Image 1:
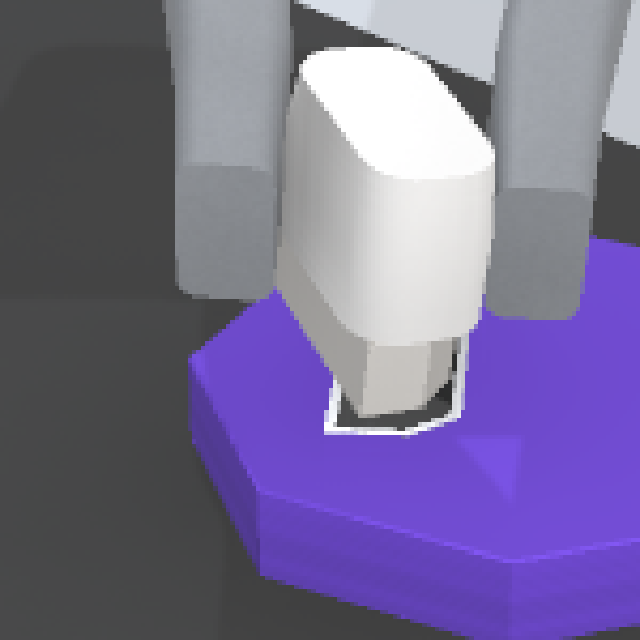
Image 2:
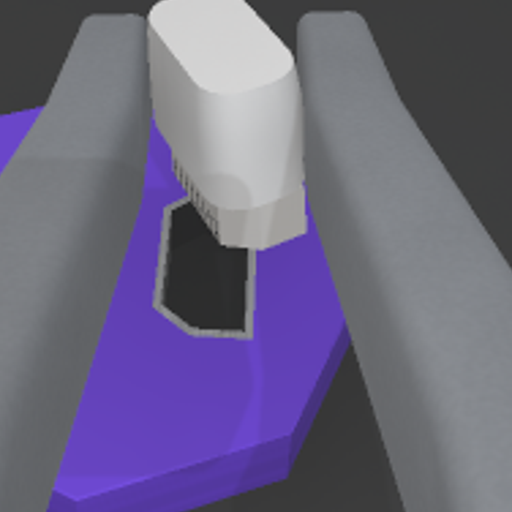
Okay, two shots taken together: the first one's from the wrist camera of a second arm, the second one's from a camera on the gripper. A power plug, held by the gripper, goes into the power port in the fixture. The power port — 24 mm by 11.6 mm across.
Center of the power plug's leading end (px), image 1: (366, 343)
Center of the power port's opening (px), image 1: (400, 371)
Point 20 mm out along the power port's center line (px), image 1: (402, 201)
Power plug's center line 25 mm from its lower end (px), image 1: (393, 134)
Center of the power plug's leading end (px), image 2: (232, 196)
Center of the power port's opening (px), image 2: (207, 258)
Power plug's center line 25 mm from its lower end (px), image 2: (220, 53)
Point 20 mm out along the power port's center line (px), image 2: (211, 159)
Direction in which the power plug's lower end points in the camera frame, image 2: [0.07, 0.86, 0.50]
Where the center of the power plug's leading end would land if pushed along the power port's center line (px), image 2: (231, 227)
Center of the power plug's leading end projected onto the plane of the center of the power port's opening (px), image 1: (366, 398)
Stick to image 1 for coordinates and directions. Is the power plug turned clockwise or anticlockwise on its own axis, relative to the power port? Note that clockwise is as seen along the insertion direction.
Anticlockwise
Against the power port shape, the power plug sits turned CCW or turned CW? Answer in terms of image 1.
CCW
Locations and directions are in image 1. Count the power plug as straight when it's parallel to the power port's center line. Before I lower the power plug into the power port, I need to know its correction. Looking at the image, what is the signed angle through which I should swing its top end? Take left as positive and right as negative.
6°
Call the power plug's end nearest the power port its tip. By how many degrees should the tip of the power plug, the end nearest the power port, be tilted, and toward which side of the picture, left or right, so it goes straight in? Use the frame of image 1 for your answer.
6° to the right
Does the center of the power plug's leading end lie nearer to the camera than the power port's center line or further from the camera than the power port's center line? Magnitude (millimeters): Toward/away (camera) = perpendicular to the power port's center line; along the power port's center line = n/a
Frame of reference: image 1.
Nearer, 5.7 mm
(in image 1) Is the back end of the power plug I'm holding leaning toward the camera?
Yes.
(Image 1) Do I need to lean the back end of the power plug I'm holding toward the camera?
No.
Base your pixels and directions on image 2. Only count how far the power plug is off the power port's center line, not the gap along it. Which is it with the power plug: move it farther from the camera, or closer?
Move it closer to the camera, 5.9 mm.
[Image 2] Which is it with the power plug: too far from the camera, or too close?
Too far from the camera, 5.9 mm.
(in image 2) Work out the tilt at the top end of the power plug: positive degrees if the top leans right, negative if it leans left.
-6°
